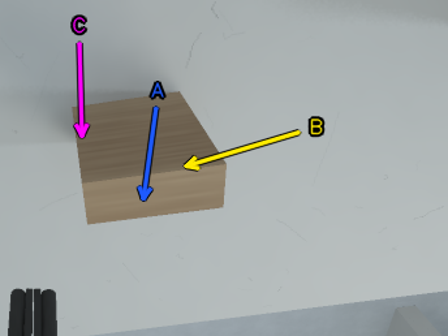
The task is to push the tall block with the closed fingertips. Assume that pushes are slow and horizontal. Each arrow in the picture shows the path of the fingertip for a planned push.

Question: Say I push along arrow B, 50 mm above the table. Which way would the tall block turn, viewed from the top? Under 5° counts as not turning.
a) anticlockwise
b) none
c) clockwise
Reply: c
